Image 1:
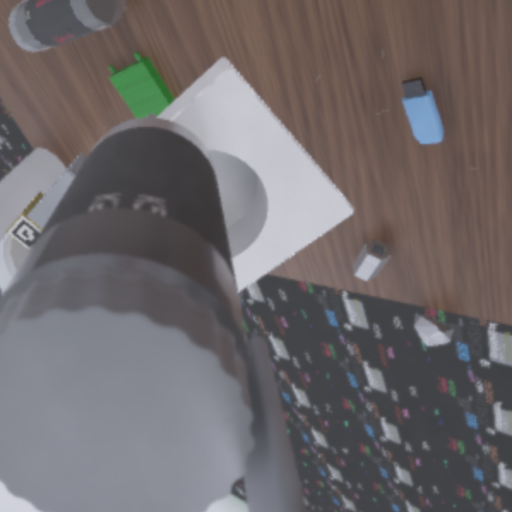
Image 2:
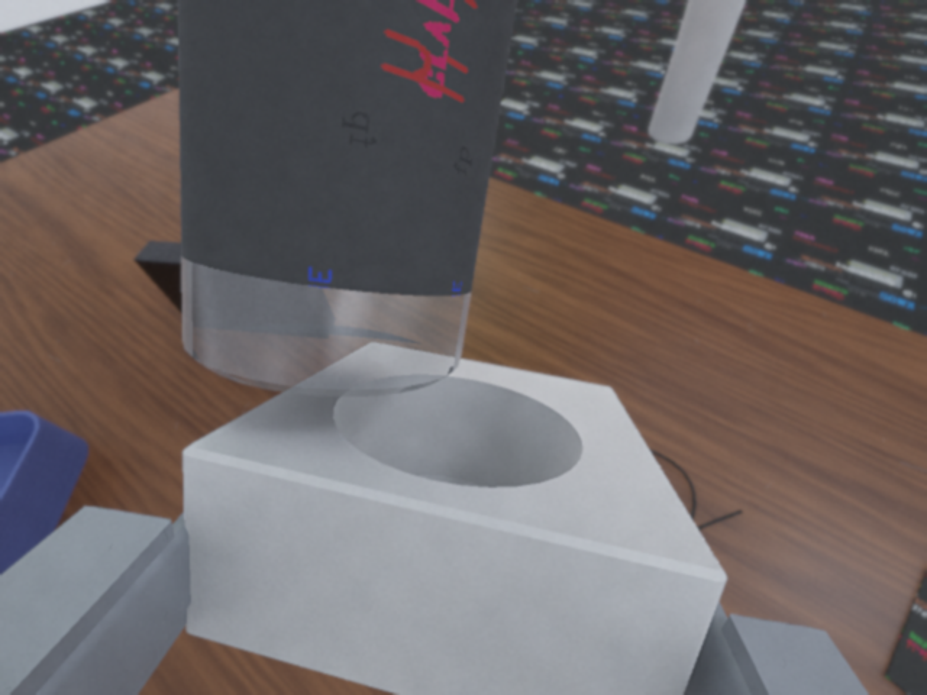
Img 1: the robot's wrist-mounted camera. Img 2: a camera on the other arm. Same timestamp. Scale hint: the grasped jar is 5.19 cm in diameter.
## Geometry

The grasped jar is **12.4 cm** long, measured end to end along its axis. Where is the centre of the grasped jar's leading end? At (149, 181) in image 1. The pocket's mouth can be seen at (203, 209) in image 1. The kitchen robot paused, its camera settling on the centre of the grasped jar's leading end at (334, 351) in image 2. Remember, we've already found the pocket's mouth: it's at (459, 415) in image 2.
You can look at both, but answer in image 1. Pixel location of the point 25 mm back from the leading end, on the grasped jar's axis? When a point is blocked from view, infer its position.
(144, 204)
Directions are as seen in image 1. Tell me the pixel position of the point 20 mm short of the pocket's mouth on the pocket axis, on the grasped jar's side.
(205, 229)
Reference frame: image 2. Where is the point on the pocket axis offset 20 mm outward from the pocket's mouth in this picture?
(474, 327)
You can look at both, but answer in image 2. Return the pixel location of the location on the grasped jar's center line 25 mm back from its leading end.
(344, 227)
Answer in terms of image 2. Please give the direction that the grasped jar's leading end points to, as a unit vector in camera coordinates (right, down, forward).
[-0.15, 0.96, 0.24]
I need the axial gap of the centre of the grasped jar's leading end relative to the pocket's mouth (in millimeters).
11
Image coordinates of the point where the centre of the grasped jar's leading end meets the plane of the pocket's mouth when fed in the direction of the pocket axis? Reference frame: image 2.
(331, 399)
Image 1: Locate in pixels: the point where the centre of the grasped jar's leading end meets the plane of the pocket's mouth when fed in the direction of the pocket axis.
(151, 172)
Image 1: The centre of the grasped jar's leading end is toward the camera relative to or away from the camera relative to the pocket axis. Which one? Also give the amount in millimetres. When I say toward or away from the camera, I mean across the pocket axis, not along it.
16 mm toward
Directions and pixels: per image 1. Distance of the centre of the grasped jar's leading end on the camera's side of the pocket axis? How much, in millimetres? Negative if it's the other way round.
+16
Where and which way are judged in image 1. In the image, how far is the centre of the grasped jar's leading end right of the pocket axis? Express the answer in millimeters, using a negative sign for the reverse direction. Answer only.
-23
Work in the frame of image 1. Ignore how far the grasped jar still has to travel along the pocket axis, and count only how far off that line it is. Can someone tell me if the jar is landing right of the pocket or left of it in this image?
It's landing left of it.
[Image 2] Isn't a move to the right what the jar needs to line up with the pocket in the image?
Yes
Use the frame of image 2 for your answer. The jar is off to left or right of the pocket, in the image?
Left
